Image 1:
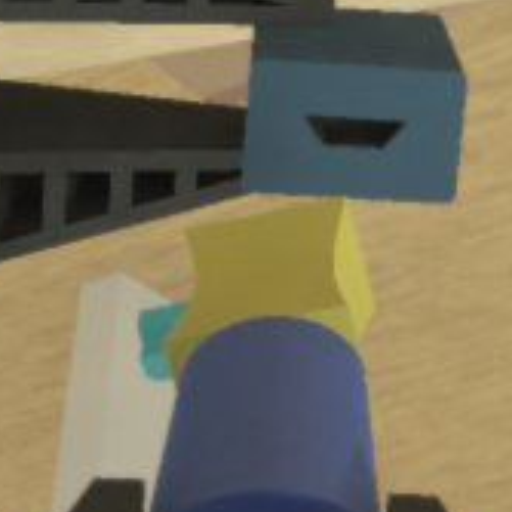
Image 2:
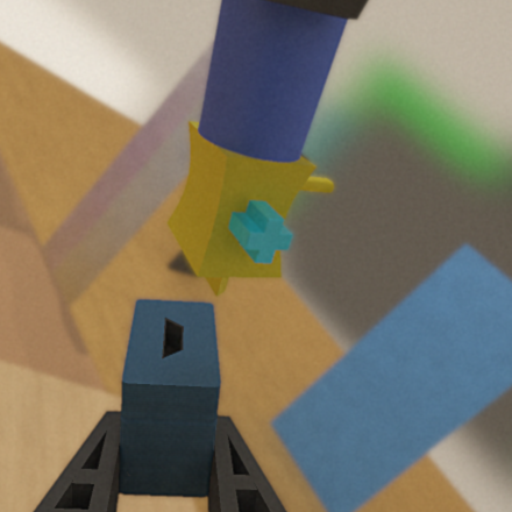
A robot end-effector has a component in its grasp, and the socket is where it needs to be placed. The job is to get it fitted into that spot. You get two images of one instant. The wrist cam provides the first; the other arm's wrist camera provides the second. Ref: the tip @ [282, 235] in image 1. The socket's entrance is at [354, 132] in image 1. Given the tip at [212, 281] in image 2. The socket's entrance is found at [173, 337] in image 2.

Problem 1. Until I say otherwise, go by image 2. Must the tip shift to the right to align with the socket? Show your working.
Tip at [212, 281], socket at [173, 337]
Gap along the axis ≈ 15.3 mm
Pushed straight in, it lands at [204, 366]
Its miss has a component of 32.8 px to the right
Scale that way ≈ 6.1 px/mm
Offset = 32.8 / 6.1 = 5.4 mm
So: No
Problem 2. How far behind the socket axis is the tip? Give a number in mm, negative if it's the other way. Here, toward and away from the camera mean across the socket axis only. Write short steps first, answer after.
Image 2: tip at [212, 281], socket at [173, 337]
Image 1: tip at [282, 235], socket at [354, 132]
Let g be the gap along the axis, d the offset away from image 2's camera, and s the offset to the right in image 2
s ≈ 5.4 mm
In image 2 it looks 8.2 mm out along the axis: 0.81 g + 0.59 d - 0.02 s = 8.2
In image 1 it looks -8.1 mm across the axis (right is positive): 0.96 d - 0.26 s = -8.1
Solving: g = 15.3 mm, d = -7.0 mm
So: -7.0
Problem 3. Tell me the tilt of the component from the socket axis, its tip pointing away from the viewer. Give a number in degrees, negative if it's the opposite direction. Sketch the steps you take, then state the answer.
If it were straight, the component would be seen about 60° from end-on
It's seen about 60° from end-on
Its tail end leans 60 - 60 = 0°
So: 0
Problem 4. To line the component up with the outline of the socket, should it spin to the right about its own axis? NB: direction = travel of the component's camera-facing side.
No
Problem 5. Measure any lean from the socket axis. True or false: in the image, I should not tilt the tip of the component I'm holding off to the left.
True
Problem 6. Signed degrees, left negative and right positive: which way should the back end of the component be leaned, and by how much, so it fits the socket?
-8°
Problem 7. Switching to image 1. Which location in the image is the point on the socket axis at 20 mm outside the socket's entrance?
[365, 211]
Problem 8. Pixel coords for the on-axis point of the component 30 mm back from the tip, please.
[267, 465]
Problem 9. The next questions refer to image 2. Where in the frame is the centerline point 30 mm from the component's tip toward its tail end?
[265, 76]
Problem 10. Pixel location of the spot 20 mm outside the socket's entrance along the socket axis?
[180, 229]
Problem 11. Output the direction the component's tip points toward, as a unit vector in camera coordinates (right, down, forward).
[-0.21, 0.91, 0.36]
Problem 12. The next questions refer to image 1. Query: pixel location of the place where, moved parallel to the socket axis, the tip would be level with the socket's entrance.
[283, 173]
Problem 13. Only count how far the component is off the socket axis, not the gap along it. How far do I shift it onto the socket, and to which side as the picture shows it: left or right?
7.8 mm to the right
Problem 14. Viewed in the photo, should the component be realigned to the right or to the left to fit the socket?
Right
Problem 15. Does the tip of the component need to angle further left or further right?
Further left
